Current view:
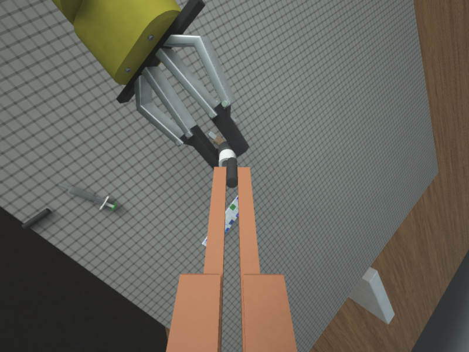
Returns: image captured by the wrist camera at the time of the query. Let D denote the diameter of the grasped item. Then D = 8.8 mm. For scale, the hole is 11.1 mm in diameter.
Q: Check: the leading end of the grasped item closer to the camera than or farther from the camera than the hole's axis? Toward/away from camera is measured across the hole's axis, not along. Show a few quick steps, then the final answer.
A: Leading end at (232, 161), hole at (227, 164)
Gap along the axis ≈ 4.4 mm
Pushed straight in, it lands at (232, 158)
Its miss has a component of 6.3 px closer to the camera
Scale that way ≈ 0.86 px/mm
Offset = 6.3 / 0.86 = 7.3 mm
=> Closer
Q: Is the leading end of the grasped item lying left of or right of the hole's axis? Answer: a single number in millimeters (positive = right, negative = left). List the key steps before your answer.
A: Leading end at (232, 161), hole at (227, 164)
Gap along the axis ≈ 4.4 mm
Pushed straight in, it lands at (232, 158)
Its miss has a component of 4.5 px right
Scale that way ≈ 1.11 px/mm
Offset = 4.5 / 1.11 = 4.1 mm
=> 4.1
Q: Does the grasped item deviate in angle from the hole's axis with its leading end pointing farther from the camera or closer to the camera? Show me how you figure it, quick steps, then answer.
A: If it were straight, the grasped item would be seen about 39° from end-on
It's seen about 27° from end-on
Its back end leans 39 - 27 = 12° closer to the camera, so its leading end points farther from the camera
=> Farther
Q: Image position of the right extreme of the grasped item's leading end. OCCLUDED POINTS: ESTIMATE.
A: (237, 161)
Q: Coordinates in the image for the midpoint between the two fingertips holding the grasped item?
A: (231, 171)
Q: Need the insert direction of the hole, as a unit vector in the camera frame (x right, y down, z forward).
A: [0.01, -0.69, 0.73]
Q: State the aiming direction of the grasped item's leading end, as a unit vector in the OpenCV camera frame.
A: [0.01, -0.52, 0.85]
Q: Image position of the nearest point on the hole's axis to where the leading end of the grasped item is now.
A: (227, 167)
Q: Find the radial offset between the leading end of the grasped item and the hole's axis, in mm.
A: 8.4 mm
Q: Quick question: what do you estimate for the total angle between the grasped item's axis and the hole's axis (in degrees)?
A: 12°
